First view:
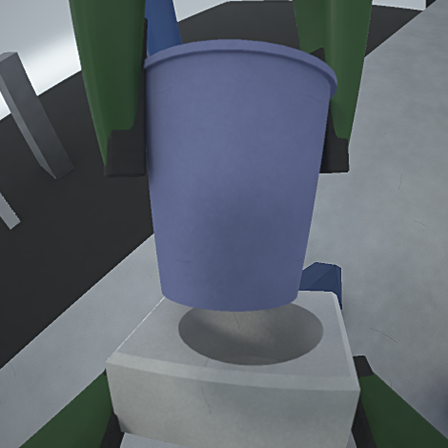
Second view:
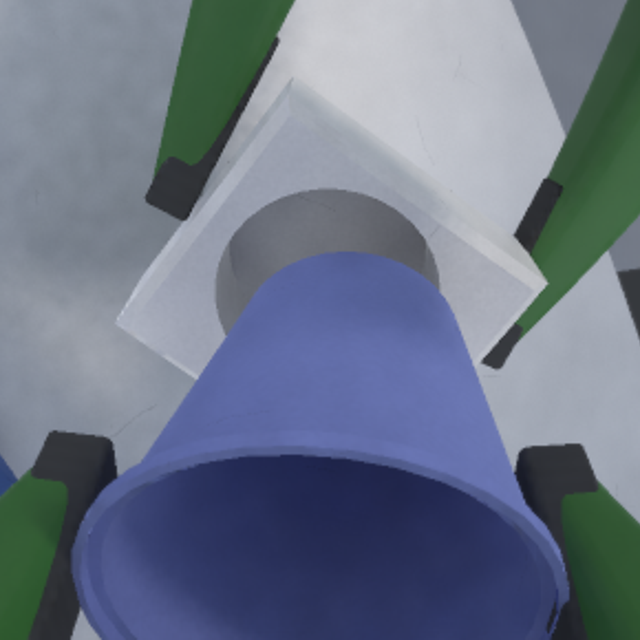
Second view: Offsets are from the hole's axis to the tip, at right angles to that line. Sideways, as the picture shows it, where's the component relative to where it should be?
Too far right
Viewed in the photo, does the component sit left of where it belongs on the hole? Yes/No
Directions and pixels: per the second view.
No
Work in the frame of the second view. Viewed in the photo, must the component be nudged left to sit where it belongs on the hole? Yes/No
Yes
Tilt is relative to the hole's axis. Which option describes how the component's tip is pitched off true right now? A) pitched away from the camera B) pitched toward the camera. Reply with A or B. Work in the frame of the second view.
B
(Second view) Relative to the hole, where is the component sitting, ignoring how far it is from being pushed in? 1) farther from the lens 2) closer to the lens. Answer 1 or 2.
1
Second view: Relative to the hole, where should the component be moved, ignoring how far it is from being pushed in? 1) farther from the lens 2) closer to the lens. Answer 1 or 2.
2
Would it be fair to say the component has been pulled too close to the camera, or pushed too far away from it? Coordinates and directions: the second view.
pushed
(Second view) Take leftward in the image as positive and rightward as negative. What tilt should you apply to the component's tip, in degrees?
5°
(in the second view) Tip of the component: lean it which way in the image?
Left
